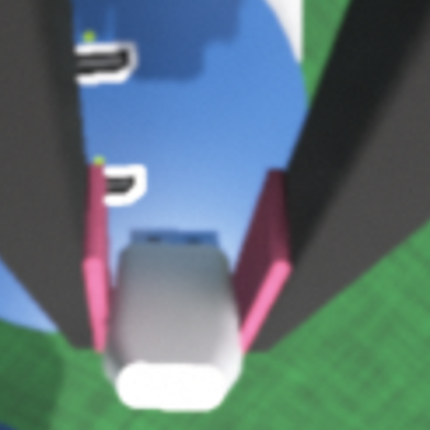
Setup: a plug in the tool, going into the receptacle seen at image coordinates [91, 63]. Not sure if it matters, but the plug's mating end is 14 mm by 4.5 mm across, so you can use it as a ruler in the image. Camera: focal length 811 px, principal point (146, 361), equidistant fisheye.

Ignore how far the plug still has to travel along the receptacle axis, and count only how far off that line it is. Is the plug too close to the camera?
No.
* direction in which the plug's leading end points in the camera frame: [0.04, -0.55, 0.83]
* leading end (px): (173, 241)
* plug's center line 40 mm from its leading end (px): (171, 385)
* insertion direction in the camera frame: [0.01, -0.54, 0.84]
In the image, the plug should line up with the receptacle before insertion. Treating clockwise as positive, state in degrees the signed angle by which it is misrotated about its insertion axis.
+4°
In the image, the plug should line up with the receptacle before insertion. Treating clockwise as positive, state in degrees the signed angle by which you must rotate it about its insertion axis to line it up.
-4°
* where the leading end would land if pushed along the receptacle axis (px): (170, 179)
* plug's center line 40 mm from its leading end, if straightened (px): (180, 381)
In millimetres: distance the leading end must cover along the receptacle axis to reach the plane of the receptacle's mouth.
Unclear from nearly end-on: probably 22 to 39 mm. A look from the side would settle it.
